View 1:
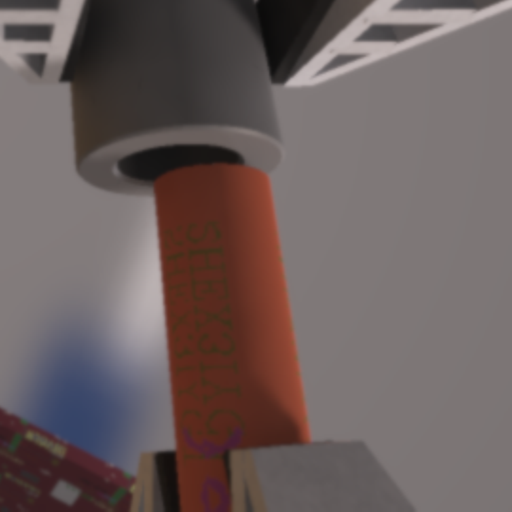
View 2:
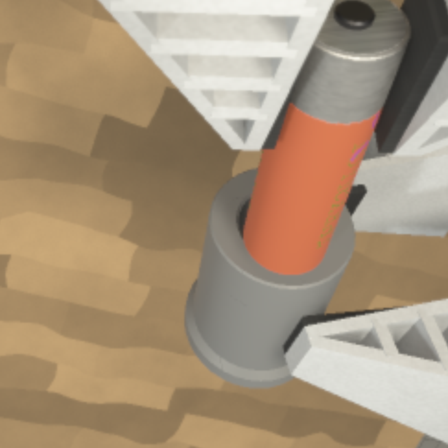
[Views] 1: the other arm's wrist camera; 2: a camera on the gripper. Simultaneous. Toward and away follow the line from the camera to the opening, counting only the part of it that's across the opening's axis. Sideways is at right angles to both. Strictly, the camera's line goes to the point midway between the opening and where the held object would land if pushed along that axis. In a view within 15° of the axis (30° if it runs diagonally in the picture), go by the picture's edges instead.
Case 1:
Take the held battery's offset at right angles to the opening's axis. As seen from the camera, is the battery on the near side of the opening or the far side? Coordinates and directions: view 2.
near
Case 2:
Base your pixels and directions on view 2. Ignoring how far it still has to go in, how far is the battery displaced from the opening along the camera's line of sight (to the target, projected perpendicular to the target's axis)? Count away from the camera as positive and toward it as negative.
-4.3 mm
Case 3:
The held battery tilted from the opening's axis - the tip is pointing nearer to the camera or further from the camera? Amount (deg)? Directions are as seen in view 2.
1° nearer
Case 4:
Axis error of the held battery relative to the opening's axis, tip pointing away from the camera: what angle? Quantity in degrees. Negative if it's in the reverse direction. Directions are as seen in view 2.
-1
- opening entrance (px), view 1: (177, 167)
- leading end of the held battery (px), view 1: (210, 180)
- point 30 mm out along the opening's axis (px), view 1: (210, 420)
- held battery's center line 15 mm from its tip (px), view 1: (224, 298)
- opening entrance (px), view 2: (281, 222)
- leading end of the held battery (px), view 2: (284, 240)
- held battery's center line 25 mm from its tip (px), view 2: (312, 147)
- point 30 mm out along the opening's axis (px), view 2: (317, 112)
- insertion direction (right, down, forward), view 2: [0.01, 0.65, 0.76]
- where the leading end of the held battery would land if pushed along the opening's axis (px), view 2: (282, 244)
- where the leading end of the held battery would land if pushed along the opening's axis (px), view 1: (208, 170)
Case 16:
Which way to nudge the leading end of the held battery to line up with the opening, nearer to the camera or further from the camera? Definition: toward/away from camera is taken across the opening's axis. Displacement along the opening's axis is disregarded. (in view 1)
nearer
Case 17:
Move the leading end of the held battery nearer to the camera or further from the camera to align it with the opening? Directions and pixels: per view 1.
nearer
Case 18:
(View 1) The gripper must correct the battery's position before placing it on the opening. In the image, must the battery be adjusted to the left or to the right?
To the left
